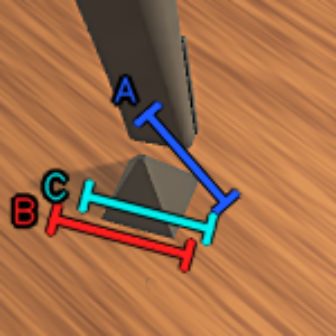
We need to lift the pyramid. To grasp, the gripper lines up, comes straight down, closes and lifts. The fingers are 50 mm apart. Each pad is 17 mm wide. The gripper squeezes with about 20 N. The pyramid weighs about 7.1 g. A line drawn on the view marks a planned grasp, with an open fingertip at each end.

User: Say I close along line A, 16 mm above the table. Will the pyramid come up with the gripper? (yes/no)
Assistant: no
